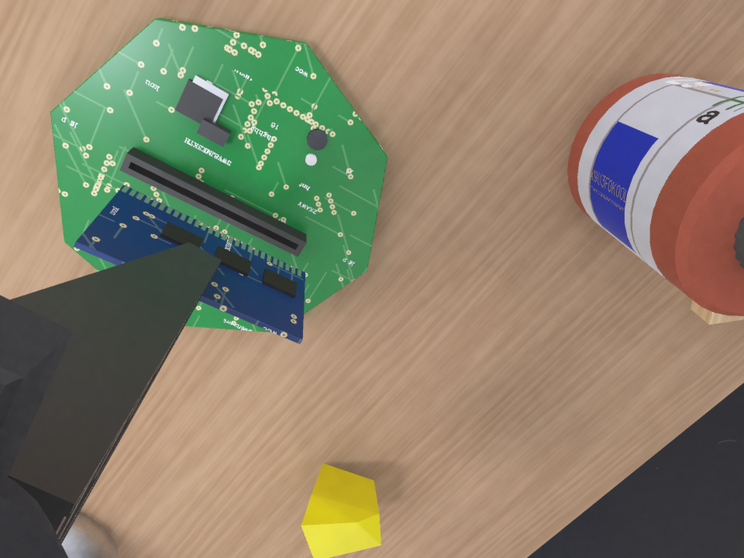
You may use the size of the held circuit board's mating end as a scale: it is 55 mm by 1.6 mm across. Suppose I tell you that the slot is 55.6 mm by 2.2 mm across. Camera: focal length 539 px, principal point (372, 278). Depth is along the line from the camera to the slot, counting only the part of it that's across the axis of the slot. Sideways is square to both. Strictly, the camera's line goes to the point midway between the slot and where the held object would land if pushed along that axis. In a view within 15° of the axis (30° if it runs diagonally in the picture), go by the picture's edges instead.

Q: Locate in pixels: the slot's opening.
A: (218, 208)
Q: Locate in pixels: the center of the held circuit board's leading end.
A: (219, 233)
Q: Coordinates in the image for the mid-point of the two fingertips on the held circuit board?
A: (198, 264)
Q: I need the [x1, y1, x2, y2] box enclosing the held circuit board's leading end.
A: [124, 185, 303, 275]
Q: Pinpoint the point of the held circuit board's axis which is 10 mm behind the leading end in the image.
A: (213, 249)
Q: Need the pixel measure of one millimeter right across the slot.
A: 3.4
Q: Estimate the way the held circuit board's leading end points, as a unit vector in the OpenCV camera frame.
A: [-0.08, -0.51, 0.85]
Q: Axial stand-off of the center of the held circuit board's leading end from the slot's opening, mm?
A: 17 mm
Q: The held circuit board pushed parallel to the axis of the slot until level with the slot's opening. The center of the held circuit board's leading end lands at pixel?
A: (226, 210)
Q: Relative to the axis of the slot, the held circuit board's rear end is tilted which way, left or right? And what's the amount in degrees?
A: 0.4° left
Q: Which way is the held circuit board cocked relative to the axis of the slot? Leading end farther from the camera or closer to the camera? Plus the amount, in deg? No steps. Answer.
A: 3.0° closer
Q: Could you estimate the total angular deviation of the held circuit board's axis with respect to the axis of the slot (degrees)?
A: 3.1
